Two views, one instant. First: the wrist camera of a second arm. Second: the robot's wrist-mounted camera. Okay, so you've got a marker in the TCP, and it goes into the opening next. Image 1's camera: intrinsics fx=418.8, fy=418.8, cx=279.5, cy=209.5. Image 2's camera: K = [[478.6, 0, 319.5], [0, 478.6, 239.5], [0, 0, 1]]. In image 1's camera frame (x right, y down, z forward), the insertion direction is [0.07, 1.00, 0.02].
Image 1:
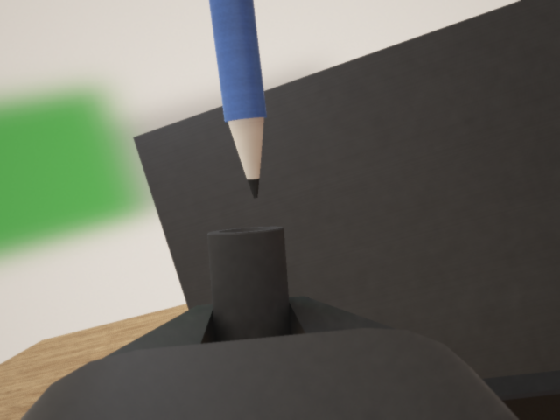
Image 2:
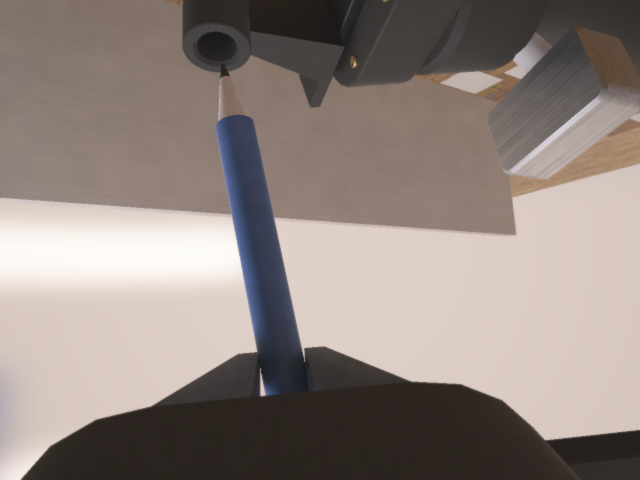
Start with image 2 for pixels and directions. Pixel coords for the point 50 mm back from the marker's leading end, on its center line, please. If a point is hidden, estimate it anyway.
(250, 205)

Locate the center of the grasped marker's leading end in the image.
(222, 64)

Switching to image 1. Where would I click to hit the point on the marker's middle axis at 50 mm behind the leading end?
(233, 19)

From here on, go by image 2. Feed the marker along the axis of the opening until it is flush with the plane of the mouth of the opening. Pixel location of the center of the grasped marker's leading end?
(222, 42)

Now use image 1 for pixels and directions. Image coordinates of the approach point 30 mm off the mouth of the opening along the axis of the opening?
(238, 129)

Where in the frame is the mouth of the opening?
(245, 229)

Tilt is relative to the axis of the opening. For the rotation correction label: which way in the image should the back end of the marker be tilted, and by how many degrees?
Right, 3°

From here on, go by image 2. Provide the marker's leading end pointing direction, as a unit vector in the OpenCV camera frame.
[-0.22, -0.94, 0.27]

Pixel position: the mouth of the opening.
(217, 49)

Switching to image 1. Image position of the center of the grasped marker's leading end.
(255, 197)

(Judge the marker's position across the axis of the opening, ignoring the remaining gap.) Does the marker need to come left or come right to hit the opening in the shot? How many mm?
Left, 3.6 mm

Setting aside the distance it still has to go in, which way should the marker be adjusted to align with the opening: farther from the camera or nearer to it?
Farther

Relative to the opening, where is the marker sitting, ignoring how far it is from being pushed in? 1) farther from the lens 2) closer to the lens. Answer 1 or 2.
2

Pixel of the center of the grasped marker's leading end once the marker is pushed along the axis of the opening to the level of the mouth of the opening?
(257, 229)

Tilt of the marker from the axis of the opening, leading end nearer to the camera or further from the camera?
Further

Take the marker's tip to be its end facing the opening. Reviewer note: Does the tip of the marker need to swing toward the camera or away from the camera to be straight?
The tip needs to swing 9° toward the camera.

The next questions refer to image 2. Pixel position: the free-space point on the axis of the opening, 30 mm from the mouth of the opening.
(218, 123)

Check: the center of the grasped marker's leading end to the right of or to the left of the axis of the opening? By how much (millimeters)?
Right, 1.7 mm

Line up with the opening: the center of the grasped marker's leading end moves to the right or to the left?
Left
